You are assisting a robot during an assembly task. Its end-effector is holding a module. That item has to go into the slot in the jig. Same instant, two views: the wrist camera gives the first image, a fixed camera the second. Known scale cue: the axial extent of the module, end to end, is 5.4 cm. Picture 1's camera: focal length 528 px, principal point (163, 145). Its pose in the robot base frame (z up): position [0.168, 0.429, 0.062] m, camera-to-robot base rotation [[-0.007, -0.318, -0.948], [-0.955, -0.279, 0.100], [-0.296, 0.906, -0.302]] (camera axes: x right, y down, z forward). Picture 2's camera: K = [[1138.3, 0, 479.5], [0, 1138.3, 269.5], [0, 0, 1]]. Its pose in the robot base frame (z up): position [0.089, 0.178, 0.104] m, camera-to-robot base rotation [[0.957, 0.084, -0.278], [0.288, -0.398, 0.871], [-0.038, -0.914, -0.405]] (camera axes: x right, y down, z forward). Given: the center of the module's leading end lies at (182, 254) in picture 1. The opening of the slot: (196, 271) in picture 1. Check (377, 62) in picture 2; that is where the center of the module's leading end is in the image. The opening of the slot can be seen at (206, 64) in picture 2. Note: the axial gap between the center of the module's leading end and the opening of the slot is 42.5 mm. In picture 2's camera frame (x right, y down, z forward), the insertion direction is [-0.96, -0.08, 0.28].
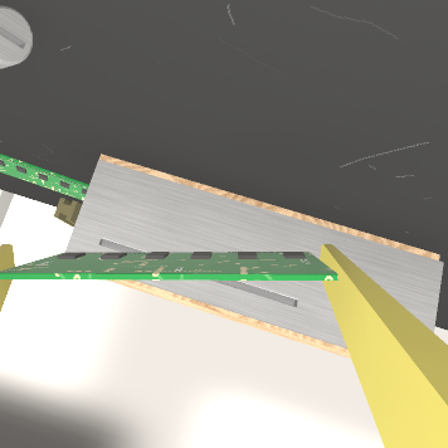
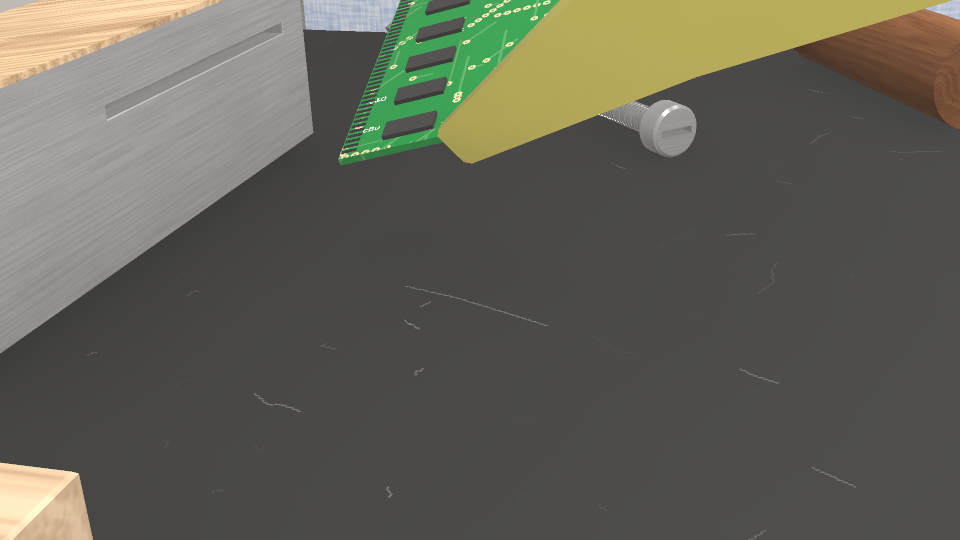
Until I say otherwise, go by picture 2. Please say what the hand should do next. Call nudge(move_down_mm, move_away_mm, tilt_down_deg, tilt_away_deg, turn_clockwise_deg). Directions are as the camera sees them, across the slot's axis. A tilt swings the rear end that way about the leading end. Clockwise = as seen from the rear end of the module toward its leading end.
nudge(2.0, -7.0, 15, 0, 17)

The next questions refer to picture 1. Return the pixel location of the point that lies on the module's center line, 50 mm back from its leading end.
(160, 274)

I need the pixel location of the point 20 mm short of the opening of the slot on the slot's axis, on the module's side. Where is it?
(199, 266)

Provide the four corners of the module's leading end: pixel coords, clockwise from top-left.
(69, 252), (303, 251), (303, 256), (69, 256)

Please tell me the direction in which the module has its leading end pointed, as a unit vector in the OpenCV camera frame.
[0.15, 0.10, 0.98]

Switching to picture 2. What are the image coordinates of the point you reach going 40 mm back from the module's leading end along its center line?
(534, 22)

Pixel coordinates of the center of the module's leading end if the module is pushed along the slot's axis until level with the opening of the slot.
(220, 57)

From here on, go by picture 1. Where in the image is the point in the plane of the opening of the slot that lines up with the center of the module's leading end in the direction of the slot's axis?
(179, 266)

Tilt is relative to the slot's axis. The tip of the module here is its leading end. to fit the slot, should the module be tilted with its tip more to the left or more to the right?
left

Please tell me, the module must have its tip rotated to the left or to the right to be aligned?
To the left.
